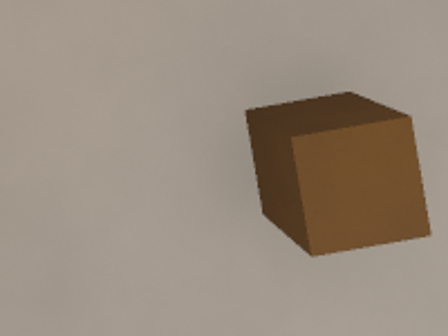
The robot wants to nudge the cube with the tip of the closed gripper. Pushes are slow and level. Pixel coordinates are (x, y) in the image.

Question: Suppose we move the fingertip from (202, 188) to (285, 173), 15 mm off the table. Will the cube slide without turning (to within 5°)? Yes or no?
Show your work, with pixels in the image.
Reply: In the image, it goes mostly right.
The center of mass is at (332, 168). Projected to the push's height, it's at (327, 166).
The push's line passes through the center of mass.
Pushing right, through the center of mass, slides it with almost no turn.
Answer: Yes
